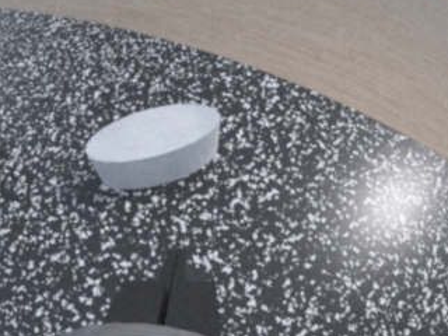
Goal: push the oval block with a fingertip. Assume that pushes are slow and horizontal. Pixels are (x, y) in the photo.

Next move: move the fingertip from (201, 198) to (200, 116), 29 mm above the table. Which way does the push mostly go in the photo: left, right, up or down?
up

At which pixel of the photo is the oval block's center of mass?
(156, 147)

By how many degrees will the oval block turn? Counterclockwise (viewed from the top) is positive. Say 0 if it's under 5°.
29
